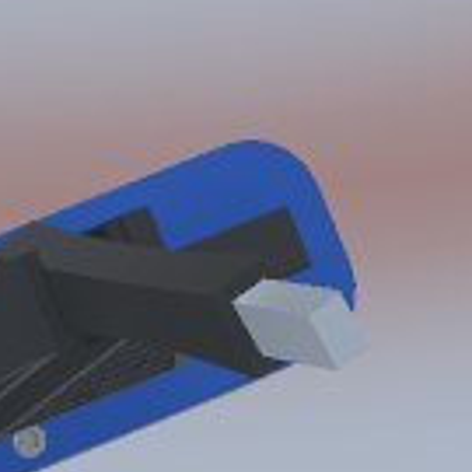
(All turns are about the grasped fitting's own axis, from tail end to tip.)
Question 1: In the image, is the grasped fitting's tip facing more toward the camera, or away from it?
toward
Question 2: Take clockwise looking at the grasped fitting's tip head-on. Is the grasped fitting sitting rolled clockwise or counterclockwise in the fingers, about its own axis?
counterclockwise
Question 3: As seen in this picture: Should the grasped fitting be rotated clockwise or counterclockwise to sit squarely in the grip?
clockwise
